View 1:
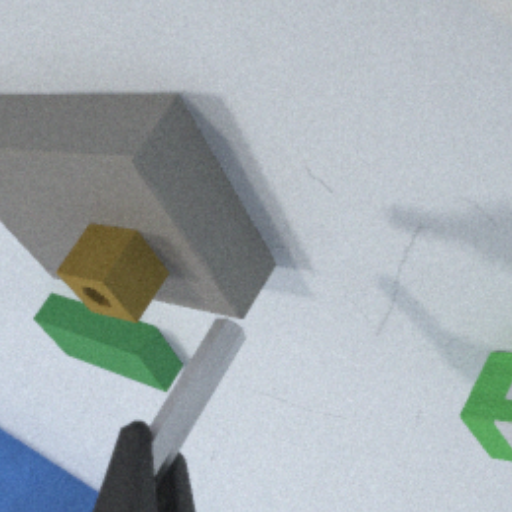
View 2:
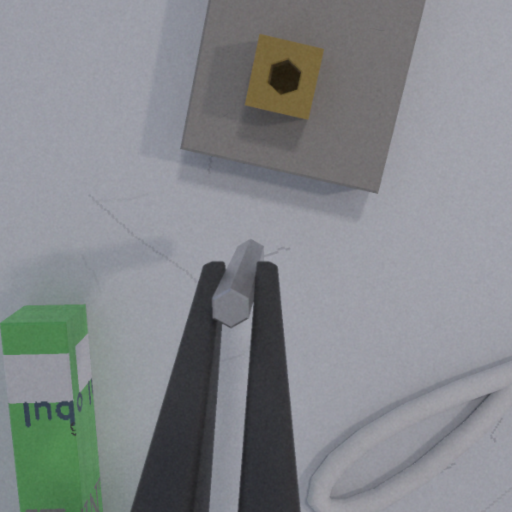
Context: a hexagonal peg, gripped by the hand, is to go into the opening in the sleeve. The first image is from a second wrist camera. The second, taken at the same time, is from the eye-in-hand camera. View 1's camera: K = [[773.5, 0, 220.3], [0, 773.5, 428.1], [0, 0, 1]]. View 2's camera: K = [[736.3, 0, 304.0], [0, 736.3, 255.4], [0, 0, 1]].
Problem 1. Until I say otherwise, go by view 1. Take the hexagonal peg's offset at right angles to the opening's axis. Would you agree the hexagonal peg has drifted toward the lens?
Yes

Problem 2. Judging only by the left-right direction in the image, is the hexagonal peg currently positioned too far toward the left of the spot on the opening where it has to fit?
No

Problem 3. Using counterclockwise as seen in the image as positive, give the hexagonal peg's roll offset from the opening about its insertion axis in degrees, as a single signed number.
13

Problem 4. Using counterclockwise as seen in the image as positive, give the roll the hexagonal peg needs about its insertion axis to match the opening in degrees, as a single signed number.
-13
